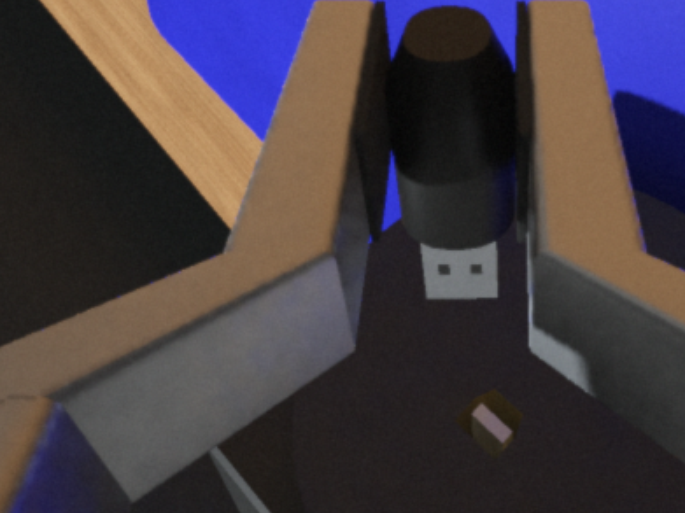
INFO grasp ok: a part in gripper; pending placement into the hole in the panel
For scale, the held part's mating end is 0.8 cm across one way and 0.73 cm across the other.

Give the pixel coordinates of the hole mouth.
(491, 420)

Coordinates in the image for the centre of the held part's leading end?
(463, 271)

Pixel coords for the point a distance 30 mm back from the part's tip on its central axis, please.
(450, 84)

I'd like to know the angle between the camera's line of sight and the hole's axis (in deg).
23°

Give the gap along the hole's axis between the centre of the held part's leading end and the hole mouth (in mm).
44 mm

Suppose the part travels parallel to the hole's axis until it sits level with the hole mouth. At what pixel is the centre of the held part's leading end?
(471, 434)

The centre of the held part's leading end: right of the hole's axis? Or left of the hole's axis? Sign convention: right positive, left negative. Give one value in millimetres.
-3

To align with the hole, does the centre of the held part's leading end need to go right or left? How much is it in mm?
Right, 3 mm

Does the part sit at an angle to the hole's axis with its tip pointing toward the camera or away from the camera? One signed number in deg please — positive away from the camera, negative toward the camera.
-3

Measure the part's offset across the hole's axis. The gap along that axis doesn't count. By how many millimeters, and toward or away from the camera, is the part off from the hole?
2 mm toward the camera.

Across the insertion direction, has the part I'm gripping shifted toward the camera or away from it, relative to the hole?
It has shifted toward the camera.

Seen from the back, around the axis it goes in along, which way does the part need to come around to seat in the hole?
Clockwise

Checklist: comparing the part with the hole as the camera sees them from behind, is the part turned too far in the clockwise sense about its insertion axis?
No

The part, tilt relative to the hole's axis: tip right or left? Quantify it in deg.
Right, 1°

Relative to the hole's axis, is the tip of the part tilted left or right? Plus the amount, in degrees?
Right, 1°

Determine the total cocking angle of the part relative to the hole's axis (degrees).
3°
